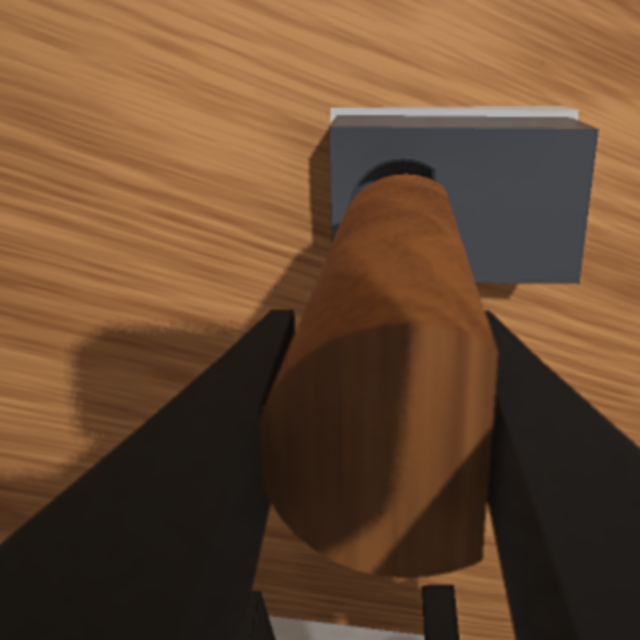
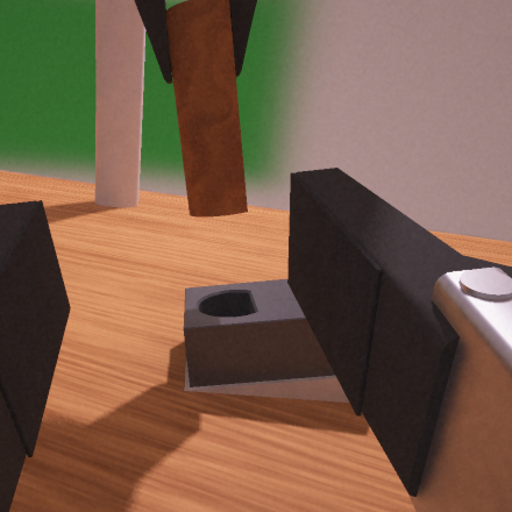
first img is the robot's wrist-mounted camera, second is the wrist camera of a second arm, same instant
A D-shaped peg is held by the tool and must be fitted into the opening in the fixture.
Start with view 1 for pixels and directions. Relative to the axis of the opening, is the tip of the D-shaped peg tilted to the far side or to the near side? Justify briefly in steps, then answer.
If it were straight, the D-shaped peg would be seen about 19° from end-on
It's seen about 17° from end-on
Its rear end leans 19 - 17 = 2° to the near side, so its tip points to the far side
Final answer: Far side
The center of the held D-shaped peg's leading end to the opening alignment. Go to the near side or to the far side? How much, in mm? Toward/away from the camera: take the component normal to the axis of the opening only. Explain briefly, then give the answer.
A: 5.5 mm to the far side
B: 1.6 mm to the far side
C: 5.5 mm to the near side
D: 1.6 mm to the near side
View 1: tip at (405, 239), opening at (402, 211)
View 2: tip at (224, 210), opening at (232, 302)
Let g be the gap along the axis, d the offset away from view 1's camera, and s the offset to the right in view 1
s ≈ 0.3 mm
In view 1 it looks 6.2 mm out along the axis: 0.29 g + 0.96 d = 6.2
In view 2 it looks 38.9 mm out along the axis: 0.93 g - 0.37 d + 0.05 s = 38.9
Solving: g = 39.6 mm, d = -5.5 mm
Final answer: A
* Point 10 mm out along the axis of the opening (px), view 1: (402, 222)
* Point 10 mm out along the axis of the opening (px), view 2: (230, 280)
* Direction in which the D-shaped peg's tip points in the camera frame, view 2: [0.12, 0.95, 0.27]
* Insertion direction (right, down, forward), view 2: [0.10, 0.94, 0.32]
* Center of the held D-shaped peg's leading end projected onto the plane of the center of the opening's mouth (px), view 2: (231, 298)
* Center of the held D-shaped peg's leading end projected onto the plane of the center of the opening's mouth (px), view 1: (401, 194)
